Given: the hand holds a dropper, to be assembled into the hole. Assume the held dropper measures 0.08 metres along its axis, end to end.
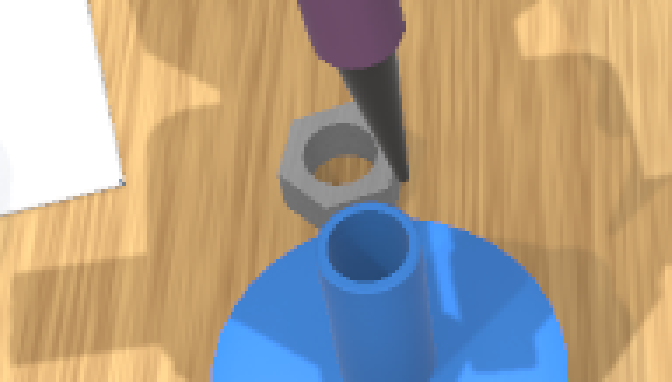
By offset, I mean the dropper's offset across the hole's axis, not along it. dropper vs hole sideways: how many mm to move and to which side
6 mm, left
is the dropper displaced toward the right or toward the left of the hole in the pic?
toward the right
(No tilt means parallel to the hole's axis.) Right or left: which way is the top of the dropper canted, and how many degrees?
Left, 5 degrees
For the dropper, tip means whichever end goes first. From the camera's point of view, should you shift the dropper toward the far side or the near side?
The near side
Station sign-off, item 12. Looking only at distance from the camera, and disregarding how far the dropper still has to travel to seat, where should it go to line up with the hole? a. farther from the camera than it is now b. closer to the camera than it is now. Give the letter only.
b
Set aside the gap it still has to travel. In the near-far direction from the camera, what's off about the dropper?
It's too far from the camera.
